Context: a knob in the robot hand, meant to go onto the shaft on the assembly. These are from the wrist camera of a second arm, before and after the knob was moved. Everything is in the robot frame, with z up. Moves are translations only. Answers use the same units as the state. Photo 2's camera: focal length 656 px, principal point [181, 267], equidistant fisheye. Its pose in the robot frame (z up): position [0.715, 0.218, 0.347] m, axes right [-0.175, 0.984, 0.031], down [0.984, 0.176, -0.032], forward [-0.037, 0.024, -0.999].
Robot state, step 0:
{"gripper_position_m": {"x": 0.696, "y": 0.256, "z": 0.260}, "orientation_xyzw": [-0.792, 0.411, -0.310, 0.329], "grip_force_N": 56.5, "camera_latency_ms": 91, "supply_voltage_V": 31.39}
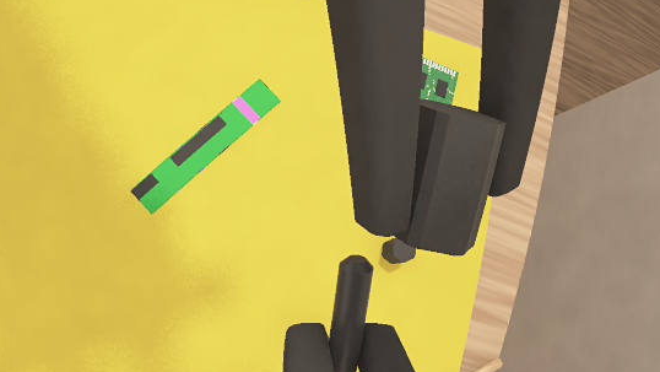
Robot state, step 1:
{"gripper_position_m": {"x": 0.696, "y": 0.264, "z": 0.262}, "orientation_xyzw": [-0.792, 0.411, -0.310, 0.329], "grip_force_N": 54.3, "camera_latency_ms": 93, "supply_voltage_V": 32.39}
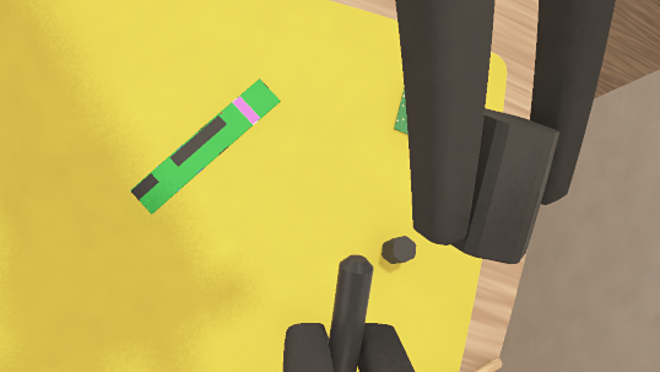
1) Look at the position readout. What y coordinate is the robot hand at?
0.264
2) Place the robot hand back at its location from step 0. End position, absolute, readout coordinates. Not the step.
{"x": 0.696, "y": 0.256, "z": 0.260}
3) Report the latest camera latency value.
93 ms
